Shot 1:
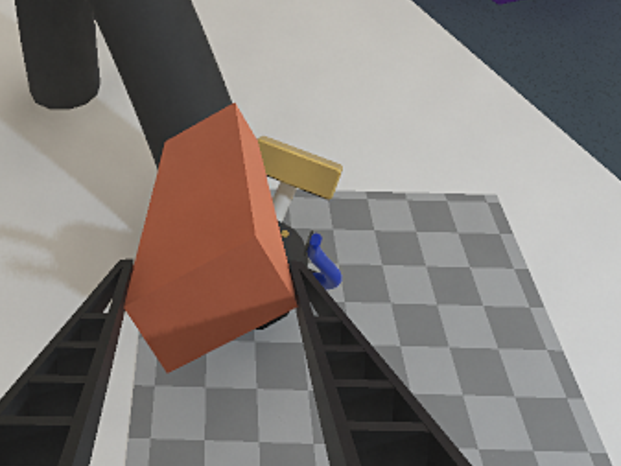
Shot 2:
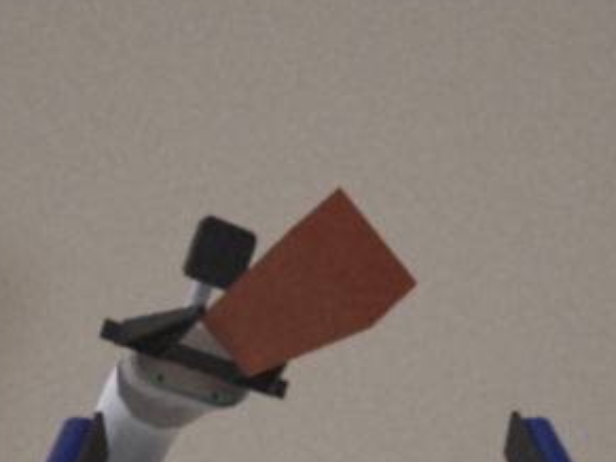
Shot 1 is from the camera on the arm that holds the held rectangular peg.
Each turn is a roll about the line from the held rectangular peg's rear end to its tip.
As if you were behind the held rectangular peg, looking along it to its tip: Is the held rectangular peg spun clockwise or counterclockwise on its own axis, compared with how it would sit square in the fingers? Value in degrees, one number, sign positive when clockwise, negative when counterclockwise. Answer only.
-30
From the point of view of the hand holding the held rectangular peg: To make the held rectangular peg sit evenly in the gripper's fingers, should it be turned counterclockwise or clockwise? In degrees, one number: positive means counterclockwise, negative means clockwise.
-30
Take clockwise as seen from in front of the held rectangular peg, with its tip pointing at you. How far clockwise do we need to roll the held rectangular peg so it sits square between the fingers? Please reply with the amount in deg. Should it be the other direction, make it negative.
-30
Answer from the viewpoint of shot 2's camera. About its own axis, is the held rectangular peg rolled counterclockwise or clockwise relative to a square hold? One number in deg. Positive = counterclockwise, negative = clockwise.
-30
